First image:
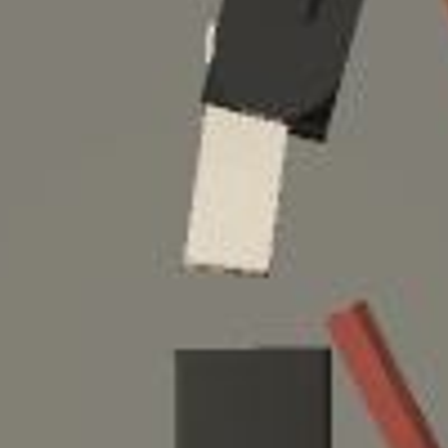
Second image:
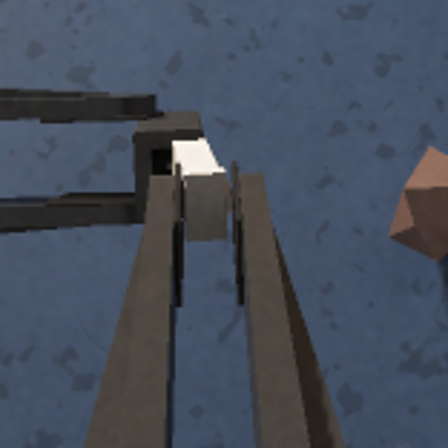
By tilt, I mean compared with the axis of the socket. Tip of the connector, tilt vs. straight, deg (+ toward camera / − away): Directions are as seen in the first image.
4.6°

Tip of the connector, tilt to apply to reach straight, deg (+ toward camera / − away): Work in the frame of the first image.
-4.6°

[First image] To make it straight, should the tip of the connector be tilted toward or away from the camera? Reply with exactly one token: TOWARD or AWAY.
AWAY

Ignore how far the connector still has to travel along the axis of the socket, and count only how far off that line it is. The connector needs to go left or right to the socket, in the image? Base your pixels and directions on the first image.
Right

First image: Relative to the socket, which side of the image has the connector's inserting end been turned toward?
Left

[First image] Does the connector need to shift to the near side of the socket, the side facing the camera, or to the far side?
near

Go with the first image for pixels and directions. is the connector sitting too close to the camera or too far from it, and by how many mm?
too far from the camera, 2.9 mm

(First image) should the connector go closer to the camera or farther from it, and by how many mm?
closer to the camera, 2.9 mm
